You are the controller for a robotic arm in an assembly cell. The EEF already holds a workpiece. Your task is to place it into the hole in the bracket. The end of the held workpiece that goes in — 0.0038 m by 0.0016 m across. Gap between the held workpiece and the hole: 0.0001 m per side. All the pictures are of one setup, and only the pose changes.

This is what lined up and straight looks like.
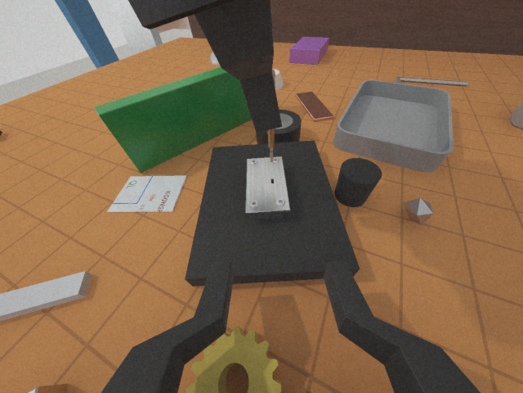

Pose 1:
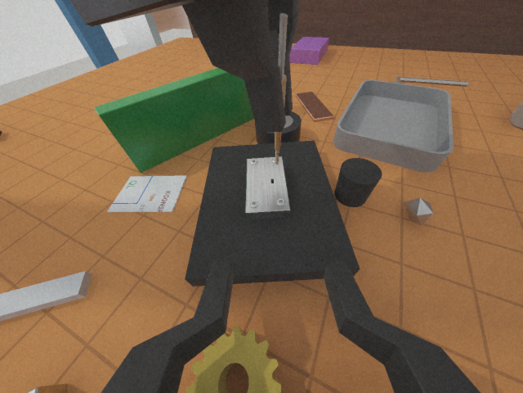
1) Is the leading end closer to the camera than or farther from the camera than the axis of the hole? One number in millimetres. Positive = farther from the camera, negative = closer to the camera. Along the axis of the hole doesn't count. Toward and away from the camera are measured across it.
0
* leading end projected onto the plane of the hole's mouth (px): (276, 180)

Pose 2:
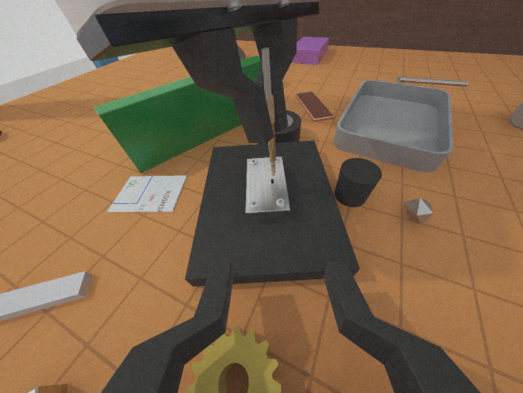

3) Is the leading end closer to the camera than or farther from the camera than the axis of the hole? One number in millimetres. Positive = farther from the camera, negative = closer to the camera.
2
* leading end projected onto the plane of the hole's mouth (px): (273, 179)

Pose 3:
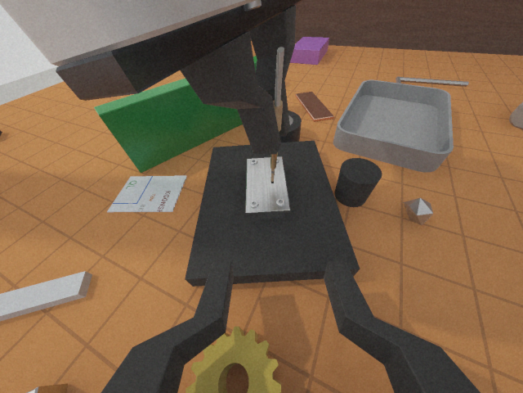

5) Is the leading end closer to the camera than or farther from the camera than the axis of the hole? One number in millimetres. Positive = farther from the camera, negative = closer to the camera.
-6
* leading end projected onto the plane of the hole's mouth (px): (272, 187)

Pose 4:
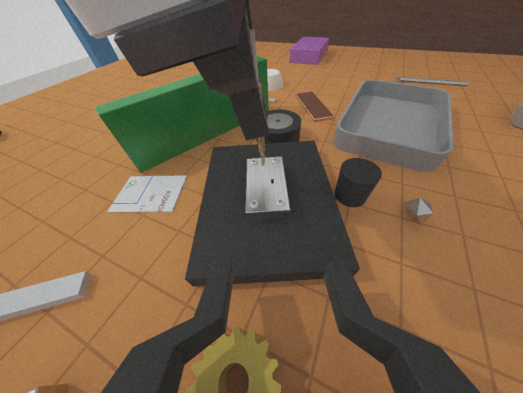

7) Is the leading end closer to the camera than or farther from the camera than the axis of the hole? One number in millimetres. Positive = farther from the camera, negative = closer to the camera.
5
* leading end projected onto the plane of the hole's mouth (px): (264, 176)

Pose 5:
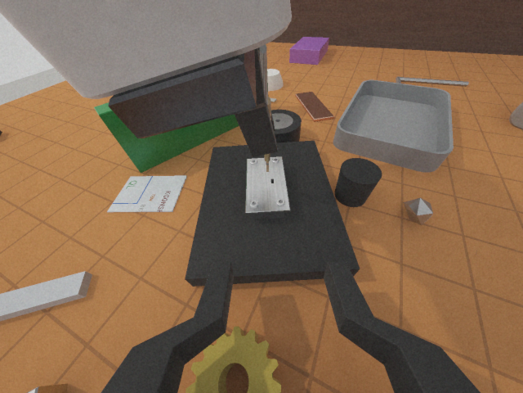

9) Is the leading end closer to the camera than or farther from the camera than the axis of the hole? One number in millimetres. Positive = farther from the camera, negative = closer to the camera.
0
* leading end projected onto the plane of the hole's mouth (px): (268, 181)
